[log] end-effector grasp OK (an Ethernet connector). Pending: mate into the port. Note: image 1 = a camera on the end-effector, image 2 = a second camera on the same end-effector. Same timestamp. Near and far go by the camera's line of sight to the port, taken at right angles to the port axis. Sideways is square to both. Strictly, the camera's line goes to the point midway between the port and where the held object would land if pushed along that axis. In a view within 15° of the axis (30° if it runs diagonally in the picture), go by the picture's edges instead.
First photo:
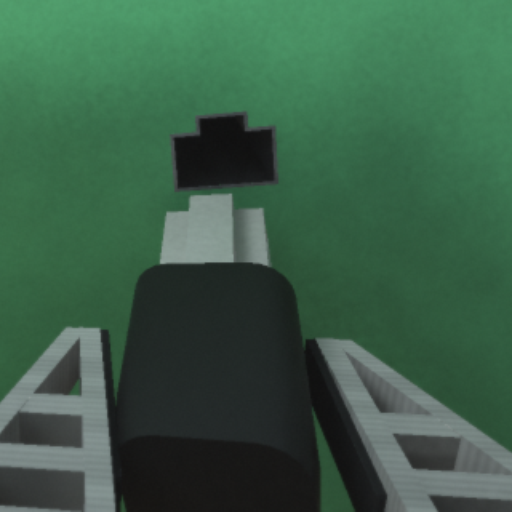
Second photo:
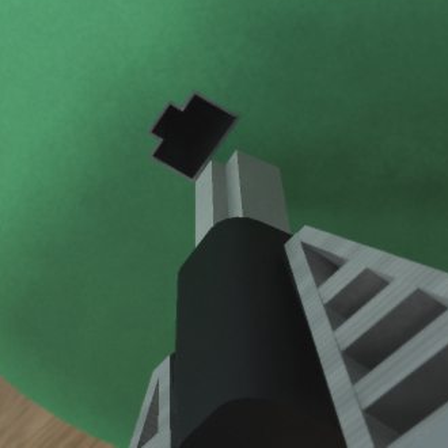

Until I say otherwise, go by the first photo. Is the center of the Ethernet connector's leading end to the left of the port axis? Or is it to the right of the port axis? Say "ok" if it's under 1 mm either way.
left
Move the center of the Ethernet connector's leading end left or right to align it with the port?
right
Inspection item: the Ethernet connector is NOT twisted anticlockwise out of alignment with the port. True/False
False
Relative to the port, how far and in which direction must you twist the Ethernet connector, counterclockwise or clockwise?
Twist it 5° clockwise.
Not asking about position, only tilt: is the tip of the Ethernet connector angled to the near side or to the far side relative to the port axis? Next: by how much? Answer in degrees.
near side, 1°
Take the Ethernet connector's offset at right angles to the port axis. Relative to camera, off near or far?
Far
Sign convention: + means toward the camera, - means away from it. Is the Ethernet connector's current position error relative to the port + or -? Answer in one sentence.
The error is -.
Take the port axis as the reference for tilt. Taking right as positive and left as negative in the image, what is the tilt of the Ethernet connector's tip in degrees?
14°
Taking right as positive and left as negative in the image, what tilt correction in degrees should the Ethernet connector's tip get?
-14°
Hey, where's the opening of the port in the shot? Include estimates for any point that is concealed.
(224, 159)
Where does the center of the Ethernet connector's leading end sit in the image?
(217, 231)
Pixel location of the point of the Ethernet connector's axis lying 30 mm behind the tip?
(215, 428)
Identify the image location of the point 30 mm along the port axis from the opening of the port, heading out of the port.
(301, 297)
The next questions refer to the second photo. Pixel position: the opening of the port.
(193, 137)
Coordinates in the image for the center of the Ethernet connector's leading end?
(237, 184)
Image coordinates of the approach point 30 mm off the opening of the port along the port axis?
(203, 257)
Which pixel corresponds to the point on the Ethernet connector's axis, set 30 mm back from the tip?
(254, 380)
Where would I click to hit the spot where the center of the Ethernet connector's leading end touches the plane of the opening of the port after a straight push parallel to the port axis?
(235, 175)
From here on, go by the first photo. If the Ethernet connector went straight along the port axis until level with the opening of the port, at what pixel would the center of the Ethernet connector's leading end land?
(212, 221)
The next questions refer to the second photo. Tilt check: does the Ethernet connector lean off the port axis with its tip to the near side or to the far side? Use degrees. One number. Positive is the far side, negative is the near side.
-13
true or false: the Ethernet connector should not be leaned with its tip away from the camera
false
